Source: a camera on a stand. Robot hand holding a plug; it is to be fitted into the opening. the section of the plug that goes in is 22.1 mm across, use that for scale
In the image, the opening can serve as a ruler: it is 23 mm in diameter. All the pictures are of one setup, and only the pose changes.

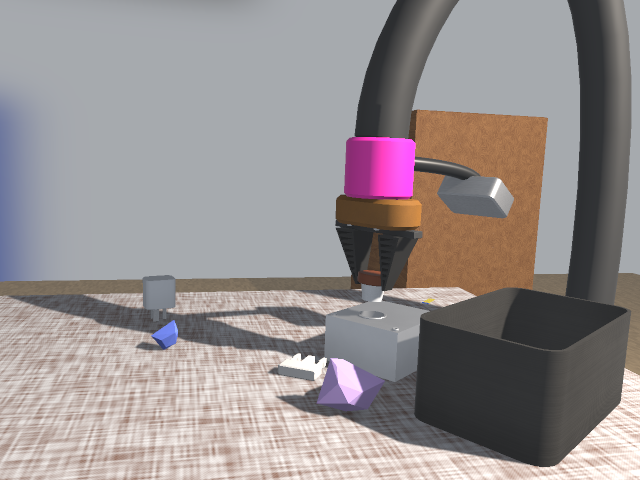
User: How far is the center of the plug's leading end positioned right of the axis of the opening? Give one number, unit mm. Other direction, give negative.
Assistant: -1.1
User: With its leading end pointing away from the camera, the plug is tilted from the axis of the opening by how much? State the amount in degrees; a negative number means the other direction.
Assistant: -2
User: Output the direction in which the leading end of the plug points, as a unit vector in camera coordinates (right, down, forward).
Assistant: [-0.10, 0.99, 0.11]
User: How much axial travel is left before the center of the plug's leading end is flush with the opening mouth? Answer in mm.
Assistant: 14.1 mm

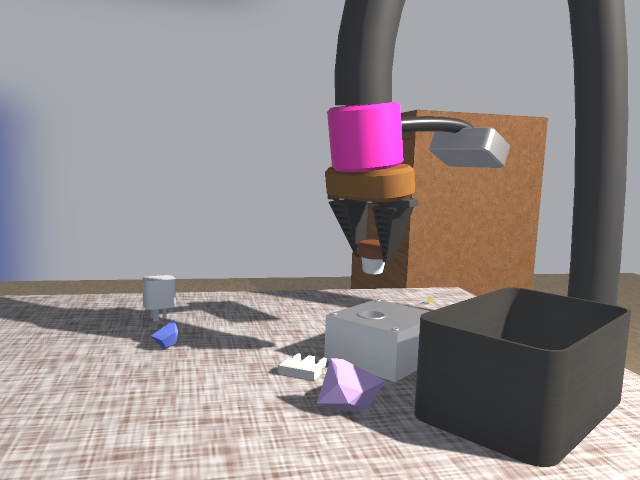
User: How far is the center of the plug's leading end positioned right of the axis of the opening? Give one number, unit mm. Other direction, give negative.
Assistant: -1.5
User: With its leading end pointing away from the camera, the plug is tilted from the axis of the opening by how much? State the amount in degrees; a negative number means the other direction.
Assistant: 9
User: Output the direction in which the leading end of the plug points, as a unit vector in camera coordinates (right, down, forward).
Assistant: [-0.03, 0.95, 0.30]
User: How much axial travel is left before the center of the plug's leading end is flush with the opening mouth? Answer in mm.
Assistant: 43.2 mm

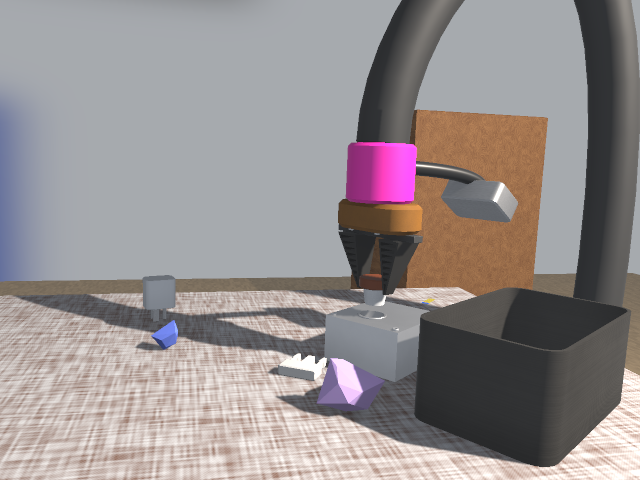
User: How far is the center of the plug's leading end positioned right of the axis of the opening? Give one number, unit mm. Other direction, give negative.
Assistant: 1.7
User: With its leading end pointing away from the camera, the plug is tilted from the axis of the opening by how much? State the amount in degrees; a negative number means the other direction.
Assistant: 0
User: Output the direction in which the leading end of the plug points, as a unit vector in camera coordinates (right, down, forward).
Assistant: [-0.04, 0.99, 0.14]
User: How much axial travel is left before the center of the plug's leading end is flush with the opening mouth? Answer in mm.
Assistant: 9.9 mm

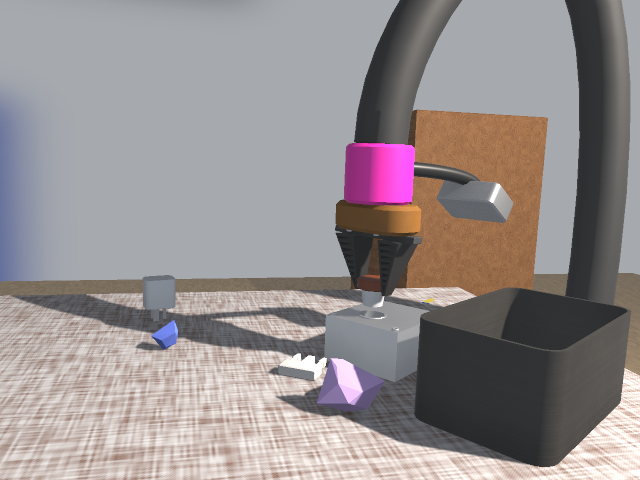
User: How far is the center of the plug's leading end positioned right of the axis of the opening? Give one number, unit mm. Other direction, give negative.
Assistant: 0.0
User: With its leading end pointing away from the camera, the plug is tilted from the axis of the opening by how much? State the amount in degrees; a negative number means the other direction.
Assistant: 0
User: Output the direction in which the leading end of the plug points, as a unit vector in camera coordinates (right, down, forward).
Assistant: [-0.04, 0.99, 0.14]
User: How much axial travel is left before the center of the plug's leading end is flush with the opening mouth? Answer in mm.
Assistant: 9.0 mm

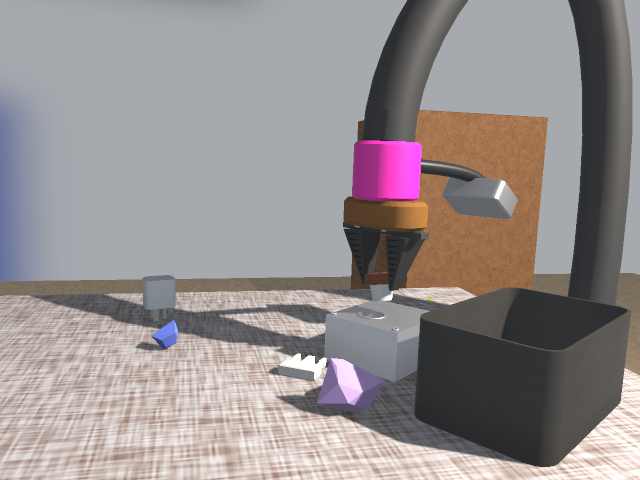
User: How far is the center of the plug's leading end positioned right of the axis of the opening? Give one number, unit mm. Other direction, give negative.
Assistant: 9.0
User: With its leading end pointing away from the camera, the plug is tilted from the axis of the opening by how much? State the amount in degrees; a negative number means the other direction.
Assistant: -7
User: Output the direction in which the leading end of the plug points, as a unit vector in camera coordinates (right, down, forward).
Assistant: [0.06, 1.00, 0.00]
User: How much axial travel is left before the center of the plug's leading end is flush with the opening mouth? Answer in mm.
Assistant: 12.0 mm

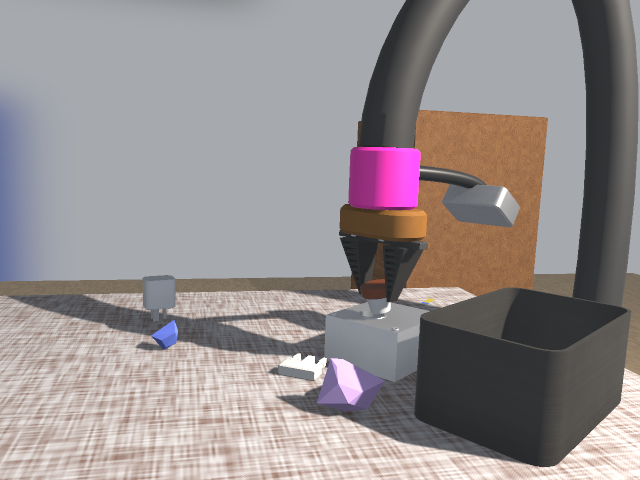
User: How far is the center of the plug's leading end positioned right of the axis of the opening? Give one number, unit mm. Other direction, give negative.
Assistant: 7.6
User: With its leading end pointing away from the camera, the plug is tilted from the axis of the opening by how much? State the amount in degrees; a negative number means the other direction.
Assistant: 5
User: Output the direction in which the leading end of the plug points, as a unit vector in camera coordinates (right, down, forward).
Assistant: [0.16, 0.96, 0.21]
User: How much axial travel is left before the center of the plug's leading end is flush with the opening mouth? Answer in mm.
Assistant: 6.2 mm

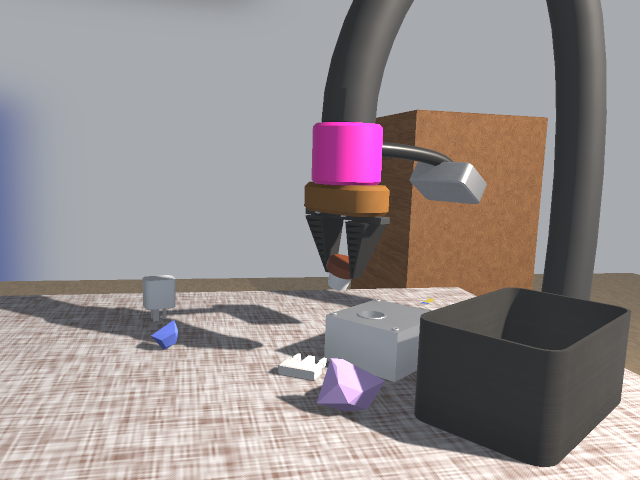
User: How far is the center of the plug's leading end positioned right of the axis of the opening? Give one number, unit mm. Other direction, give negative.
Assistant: -34.1
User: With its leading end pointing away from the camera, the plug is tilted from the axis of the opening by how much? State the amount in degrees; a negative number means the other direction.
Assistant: 16
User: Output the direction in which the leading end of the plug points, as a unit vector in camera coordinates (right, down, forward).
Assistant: [-0.26, 0.87, 0.42]
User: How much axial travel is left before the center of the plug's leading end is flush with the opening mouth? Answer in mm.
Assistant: 26.6 mm

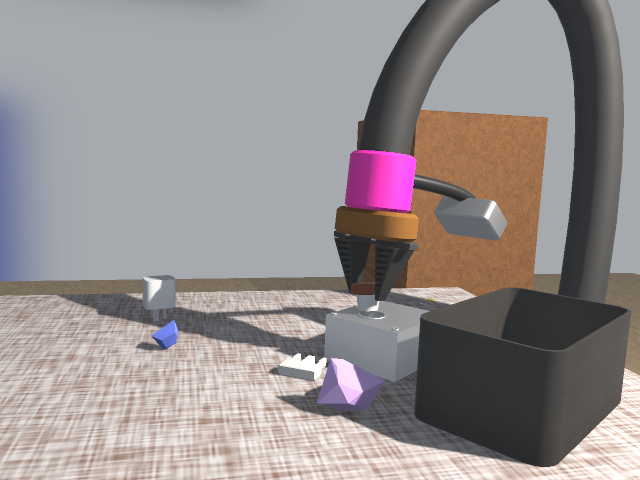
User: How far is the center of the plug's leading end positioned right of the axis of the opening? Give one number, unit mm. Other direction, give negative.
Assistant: -3.9
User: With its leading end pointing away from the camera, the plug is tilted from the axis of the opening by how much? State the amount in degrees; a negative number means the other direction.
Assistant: -8
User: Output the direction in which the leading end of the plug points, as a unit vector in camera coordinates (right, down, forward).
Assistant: [0.03, 1.00, 0.00]
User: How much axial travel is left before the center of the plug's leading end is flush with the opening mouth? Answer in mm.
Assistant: 1.6 mm
